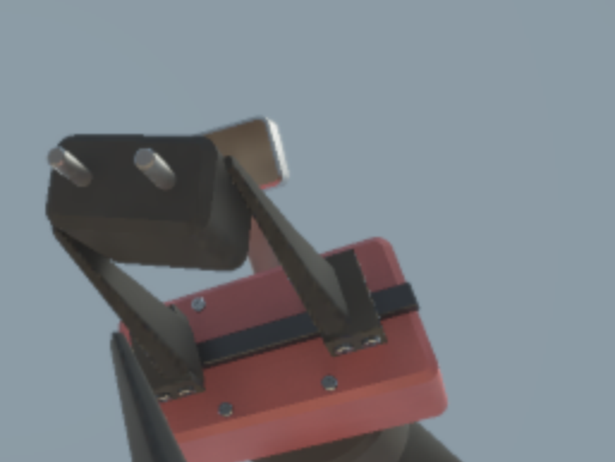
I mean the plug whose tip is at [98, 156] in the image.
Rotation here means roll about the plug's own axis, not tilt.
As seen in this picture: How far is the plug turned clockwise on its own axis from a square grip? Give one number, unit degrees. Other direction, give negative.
23
